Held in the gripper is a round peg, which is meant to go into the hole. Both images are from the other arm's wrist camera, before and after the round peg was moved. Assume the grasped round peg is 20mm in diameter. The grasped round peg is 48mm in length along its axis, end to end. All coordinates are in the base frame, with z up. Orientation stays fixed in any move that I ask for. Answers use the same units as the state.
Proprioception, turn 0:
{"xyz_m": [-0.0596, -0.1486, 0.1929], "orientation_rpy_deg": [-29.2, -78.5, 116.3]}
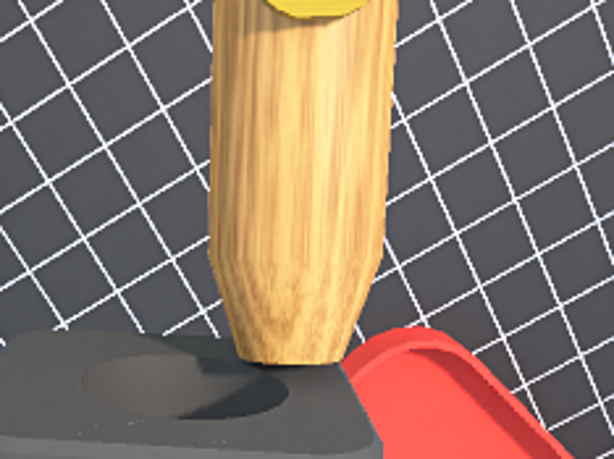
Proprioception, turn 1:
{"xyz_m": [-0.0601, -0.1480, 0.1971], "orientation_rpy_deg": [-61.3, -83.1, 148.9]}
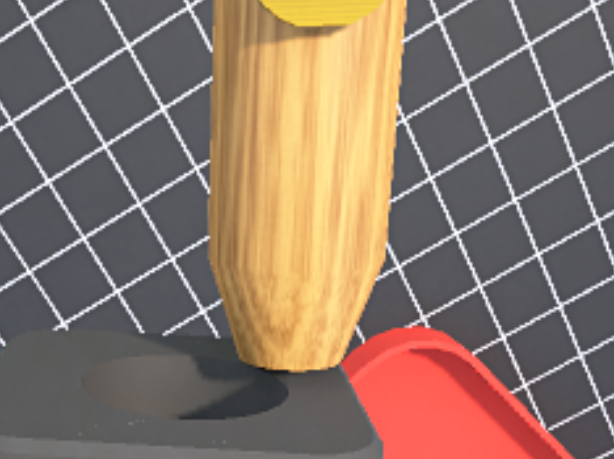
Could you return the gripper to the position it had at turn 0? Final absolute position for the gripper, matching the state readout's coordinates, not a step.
[-0.0596, -0.1486, 0.1929]
